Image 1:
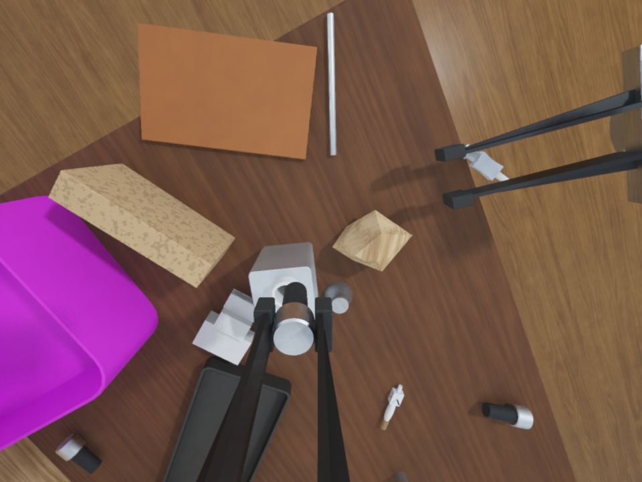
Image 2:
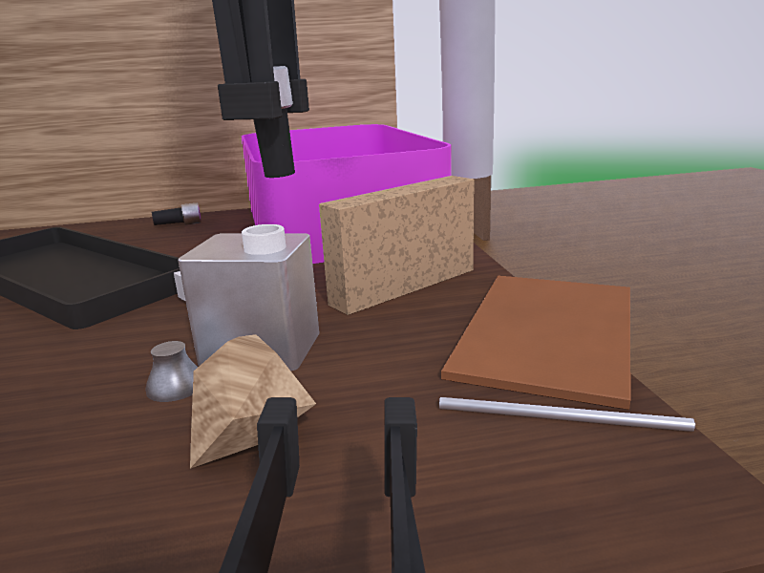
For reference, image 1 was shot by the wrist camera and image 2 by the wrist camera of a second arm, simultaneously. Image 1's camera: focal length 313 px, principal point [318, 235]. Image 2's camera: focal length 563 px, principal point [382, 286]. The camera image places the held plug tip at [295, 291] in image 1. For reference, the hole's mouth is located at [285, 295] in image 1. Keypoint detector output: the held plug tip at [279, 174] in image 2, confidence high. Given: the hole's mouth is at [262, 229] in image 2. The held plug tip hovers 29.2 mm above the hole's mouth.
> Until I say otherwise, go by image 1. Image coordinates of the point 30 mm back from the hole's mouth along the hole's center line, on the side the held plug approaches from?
[281, 317]
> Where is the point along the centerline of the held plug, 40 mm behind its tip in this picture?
[293, 331]
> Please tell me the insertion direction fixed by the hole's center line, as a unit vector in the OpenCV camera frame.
[0.00, -0.29, 0.96]
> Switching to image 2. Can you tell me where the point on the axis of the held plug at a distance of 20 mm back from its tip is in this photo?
[272, 129]
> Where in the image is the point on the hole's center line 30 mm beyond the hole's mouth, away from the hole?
[254, 169]
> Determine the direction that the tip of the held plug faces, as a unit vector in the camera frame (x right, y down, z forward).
[0.09, 0.91, 0.40]
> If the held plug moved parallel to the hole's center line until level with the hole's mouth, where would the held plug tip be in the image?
[286, 235]
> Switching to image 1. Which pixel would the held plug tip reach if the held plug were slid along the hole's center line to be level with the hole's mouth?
[298, 272]
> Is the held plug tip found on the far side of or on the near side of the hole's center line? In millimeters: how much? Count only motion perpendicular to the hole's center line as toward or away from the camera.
near side, 18.9 mm
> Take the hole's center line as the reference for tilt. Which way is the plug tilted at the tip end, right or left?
Left
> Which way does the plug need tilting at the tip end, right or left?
Right
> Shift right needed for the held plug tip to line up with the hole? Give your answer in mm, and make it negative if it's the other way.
-6.0
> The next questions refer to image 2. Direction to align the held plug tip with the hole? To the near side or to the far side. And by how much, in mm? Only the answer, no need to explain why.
far side, 16.4 mm
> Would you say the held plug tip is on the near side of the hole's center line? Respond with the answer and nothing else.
yes
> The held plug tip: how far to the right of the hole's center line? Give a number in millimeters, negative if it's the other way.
11.2
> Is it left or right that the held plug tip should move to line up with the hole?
left
